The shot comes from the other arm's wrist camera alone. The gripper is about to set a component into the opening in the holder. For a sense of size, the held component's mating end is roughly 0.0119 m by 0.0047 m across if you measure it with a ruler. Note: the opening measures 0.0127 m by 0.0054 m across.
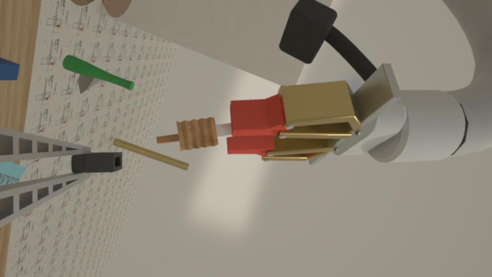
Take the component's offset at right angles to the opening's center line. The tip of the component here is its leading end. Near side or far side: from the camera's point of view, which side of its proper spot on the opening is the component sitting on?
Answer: Far side
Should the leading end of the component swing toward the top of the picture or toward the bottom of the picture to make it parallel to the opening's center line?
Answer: up
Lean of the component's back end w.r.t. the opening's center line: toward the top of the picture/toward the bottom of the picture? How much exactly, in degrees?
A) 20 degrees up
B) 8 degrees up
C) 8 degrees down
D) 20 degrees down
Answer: B
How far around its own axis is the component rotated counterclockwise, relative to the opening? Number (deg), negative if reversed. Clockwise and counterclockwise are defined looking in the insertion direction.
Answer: -2
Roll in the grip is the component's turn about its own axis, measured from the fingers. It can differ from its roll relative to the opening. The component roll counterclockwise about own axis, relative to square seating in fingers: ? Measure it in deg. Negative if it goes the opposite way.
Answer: 20
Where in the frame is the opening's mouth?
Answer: (118, 161)
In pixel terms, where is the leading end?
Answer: (157, 140)
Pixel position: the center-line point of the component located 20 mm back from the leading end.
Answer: (187, 136)
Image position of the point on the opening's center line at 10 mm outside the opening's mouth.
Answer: (134, 161)
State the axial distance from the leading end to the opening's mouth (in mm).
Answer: 23.0
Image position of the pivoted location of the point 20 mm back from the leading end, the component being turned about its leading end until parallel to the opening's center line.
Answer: (187, 140)
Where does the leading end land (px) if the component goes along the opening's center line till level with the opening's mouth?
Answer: (122, 140)
